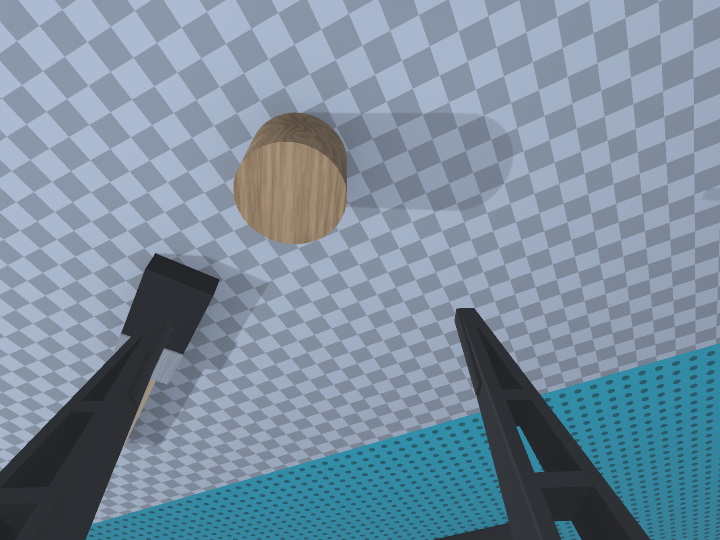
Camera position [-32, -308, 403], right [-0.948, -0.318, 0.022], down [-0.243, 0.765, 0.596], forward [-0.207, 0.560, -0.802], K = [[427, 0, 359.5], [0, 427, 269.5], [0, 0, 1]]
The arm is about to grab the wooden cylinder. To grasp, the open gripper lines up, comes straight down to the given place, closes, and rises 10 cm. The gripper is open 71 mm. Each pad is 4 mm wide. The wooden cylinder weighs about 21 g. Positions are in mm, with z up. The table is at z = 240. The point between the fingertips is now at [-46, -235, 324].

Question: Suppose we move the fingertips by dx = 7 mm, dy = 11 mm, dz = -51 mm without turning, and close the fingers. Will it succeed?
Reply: No.

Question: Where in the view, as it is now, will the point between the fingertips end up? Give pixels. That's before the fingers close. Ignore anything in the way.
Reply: [297, 237]

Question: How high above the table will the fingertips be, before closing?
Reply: 33 mm

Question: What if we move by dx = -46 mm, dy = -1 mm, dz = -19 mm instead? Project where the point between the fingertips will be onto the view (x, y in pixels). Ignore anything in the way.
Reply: [464, 307]

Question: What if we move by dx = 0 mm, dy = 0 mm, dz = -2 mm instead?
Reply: [313, 313]

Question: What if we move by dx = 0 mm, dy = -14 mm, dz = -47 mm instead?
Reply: [333, 188]
